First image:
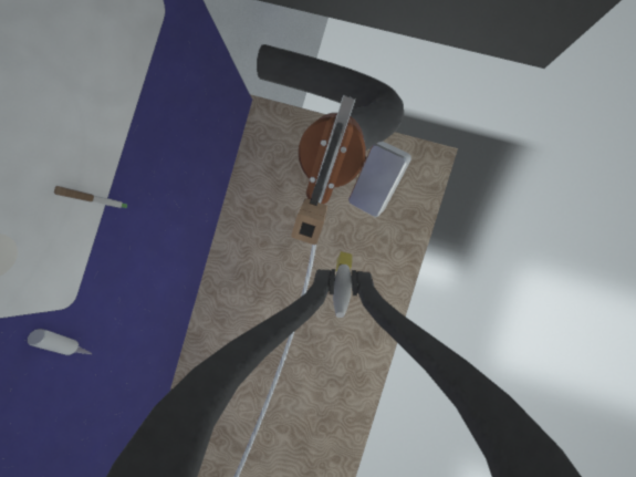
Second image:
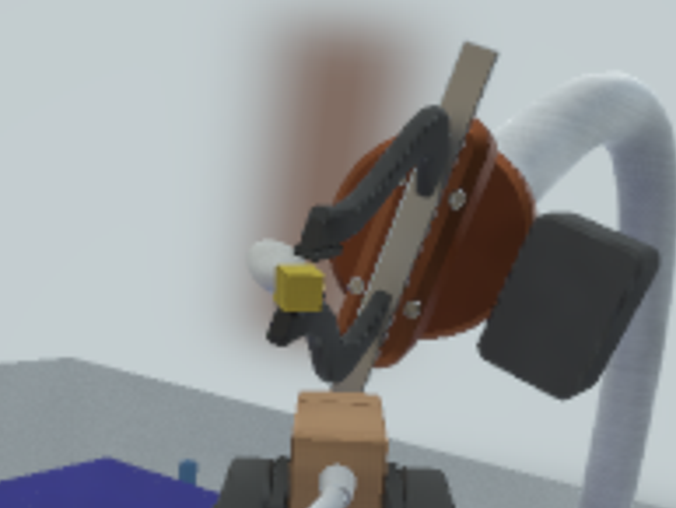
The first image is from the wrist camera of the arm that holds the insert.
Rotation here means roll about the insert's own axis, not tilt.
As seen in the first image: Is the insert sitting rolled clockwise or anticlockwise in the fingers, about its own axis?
Clockwise
